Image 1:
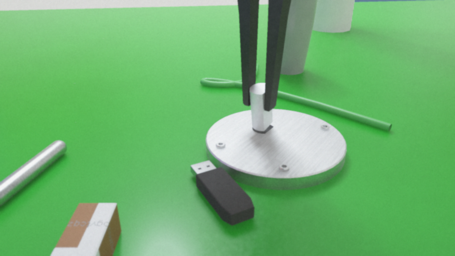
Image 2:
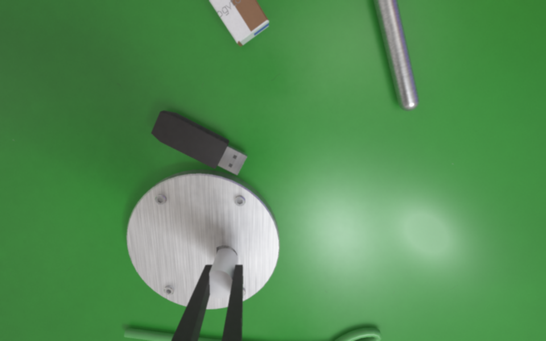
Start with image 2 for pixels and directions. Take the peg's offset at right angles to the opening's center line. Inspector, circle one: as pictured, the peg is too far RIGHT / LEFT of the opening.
Right
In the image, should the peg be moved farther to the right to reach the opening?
No
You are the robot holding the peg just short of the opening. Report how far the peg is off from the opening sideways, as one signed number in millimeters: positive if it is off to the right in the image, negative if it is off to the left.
+1.0 mm
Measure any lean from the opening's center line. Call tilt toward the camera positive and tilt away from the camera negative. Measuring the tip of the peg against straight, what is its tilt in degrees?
-8.7°
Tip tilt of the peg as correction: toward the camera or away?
As correction, the tip should be tilted 8.7° toward the camera.
